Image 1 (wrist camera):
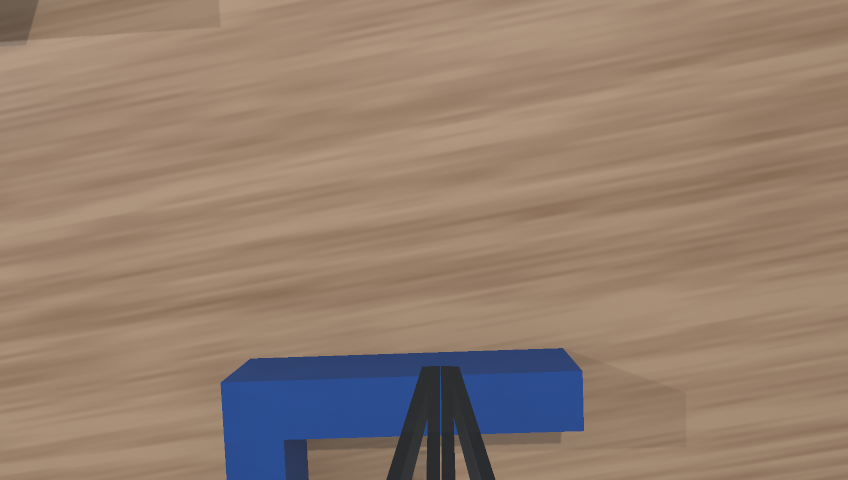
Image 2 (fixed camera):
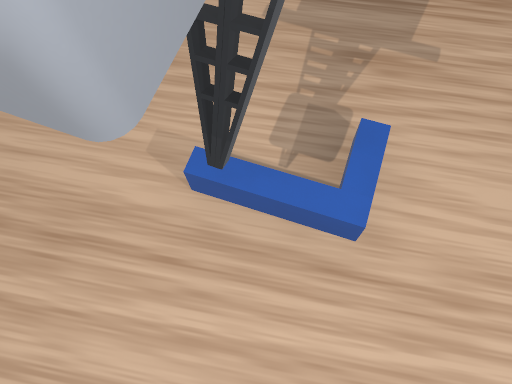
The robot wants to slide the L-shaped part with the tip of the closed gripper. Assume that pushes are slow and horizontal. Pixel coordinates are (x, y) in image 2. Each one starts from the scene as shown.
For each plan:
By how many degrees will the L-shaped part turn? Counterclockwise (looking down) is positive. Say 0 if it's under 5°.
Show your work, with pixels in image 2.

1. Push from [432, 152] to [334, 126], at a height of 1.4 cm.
Center of mass: [303, 185]
Looking along the push, its line passes 4.7 cm right of the center of mass.
Pushing on the right turns it counterclockwise.
Answer: 25

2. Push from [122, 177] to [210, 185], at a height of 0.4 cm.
Center of mass: [303, 185]
Looking along the push, its line passes 0.1 cm right of the center of mass.
That leaves almost no lever to turn it.
Answer: 0

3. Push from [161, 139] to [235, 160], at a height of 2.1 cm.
Center of mass: [303, 185]
The line of the push goes through the center of mass.
That leaves almost no lever to turn it.
Answer: 0

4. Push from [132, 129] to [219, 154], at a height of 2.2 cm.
Center of mass: [303, 185]
The line of the push goes through the center of mass.
That leaves almost no lever to turn it.
Answer: 0

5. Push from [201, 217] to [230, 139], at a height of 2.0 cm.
Center of mass: [303, 185]
Looking along the push, its line passes 5.2 cm left of the center of mass.
Pushing on the left turns it clockwise.
Answer: -29
